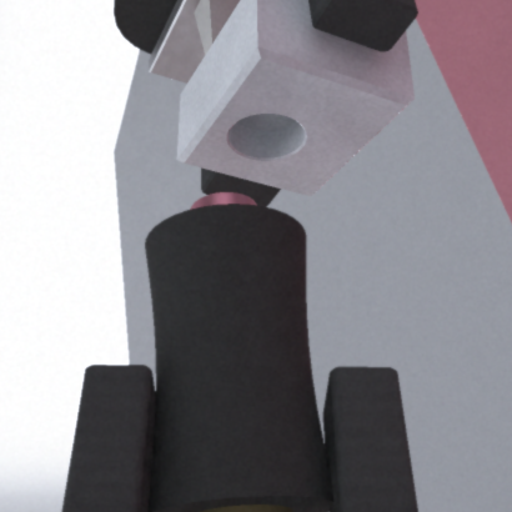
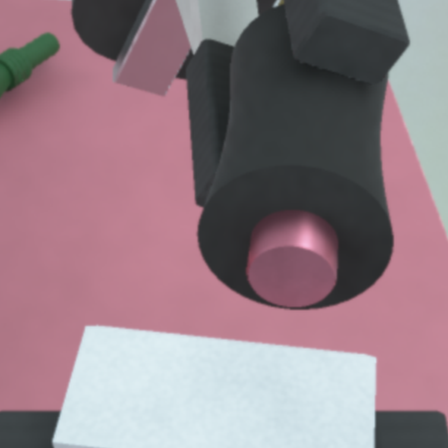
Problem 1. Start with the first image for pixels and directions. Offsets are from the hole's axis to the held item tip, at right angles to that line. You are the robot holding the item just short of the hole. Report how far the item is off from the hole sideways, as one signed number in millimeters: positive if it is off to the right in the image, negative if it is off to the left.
-7.1 mm

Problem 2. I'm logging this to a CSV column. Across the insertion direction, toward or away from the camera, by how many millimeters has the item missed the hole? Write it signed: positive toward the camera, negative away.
-1.0

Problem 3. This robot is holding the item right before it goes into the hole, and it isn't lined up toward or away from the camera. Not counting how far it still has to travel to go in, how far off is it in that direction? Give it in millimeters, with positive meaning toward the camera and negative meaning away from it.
-1.0 mm

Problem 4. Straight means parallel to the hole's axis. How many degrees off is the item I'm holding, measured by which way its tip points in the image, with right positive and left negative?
-4°

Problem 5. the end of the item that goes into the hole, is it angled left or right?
left

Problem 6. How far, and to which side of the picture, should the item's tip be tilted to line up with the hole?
4° to the right
